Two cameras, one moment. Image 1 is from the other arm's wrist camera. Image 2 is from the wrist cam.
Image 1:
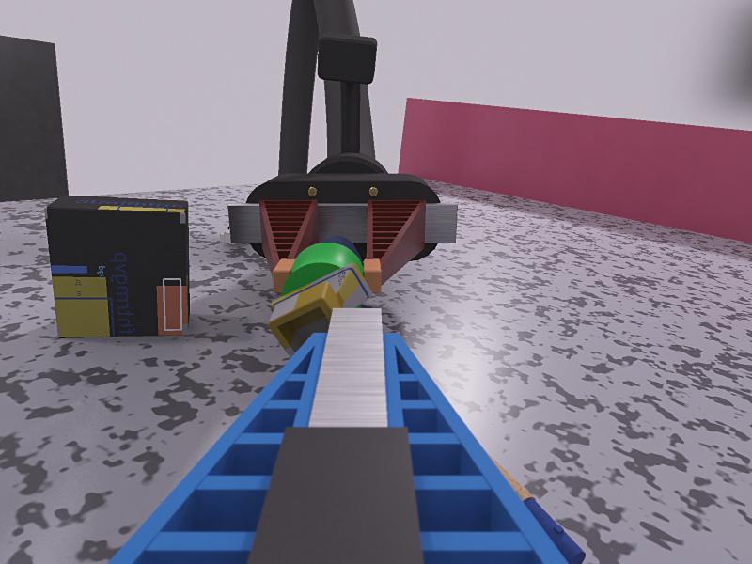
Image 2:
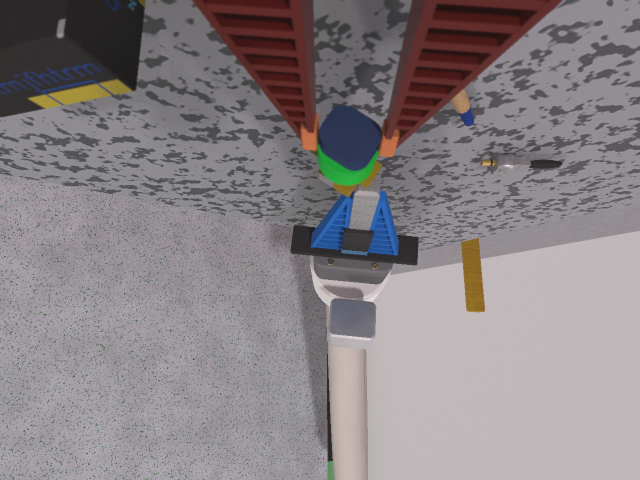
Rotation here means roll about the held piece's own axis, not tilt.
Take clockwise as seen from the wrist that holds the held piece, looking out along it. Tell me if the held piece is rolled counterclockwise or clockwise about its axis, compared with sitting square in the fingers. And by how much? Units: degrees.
clockwise, 28°

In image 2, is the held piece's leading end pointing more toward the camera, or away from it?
away

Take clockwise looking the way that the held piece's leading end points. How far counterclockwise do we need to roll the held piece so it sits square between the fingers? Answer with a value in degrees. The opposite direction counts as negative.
28

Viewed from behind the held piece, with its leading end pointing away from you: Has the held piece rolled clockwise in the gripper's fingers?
yes
